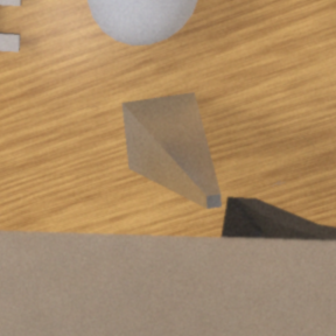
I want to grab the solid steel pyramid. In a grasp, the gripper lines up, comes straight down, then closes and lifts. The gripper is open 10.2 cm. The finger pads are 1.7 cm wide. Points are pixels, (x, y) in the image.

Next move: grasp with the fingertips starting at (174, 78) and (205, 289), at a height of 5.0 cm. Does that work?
Yes.
